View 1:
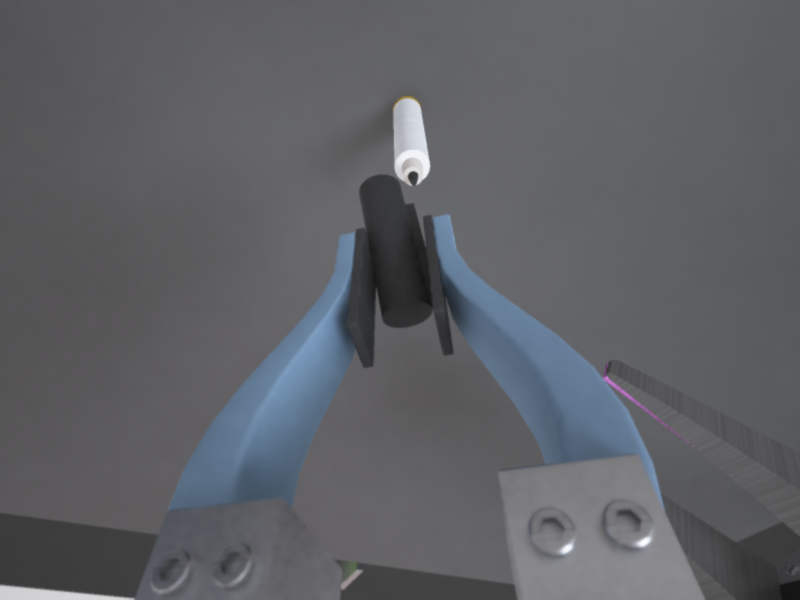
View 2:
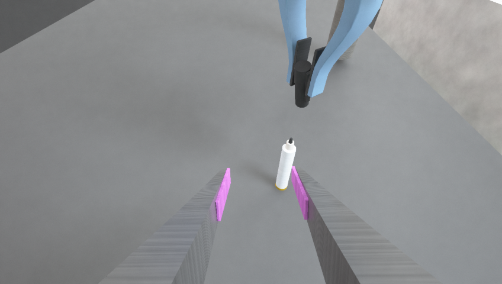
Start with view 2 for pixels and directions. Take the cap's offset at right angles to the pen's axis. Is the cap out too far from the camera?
Yes
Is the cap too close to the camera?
No.
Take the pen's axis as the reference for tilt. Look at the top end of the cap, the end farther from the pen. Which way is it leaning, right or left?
Left
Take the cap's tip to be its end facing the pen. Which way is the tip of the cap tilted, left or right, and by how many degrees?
Right, 7.1 degrees
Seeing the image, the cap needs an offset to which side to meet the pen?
The left
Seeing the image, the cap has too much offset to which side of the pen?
The right
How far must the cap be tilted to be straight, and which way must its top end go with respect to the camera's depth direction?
18.2 degrees, top end away from the camera
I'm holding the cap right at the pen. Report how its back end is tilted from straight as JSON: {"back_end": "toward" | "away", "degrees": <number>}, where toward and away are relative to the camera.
{"back_end": "toward", "degrees": 18.2}
